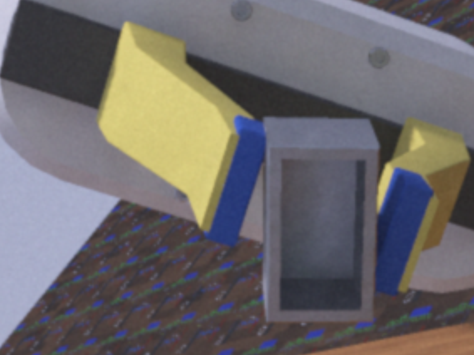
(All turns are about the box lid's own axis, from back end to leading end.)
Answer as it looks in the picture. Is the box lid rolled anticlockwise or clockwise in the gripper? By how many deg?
anticlockwise, 18°
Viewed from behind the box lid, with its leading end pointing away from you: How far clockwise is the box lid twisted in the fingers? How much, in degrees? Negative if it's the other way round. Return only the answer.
18
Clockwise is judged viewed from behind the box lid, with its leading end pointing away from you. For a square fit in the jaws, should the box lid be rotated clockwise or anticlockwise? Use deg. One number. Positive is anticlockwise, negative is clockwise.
18
